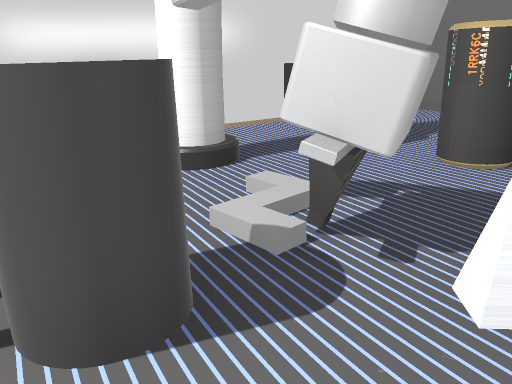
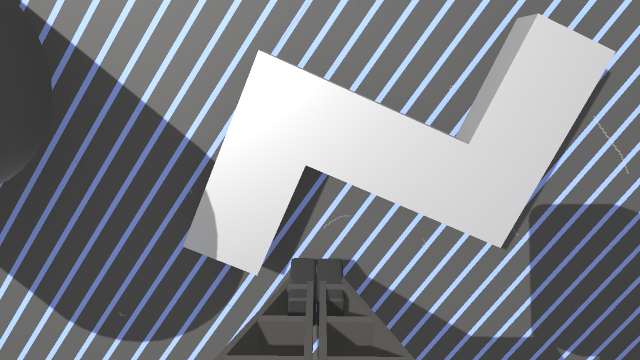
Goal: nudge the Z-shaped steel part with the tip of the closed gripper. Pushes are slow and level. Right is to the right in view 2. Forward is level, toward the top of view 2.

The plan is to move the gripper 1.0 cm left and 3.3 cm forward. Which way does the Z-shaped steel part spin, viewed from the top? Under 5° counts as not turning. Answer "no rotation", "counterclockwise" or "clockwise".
clockwise

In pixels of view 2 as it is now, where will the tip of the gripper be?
[282, 168]

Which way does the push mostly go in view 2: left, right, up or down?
up

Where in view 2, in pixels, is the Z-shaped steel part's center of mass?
[383, 150]

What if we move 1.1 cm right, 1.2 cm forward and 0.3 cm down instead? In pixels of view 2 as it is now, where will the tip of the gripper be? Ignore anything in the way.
[353, 229]

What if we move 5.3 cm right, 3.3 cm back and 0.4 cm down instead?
[474, 354]

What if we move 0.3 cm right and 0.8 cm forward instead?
[327, 246]

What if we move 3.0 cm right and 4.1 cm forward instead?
[421, 141]
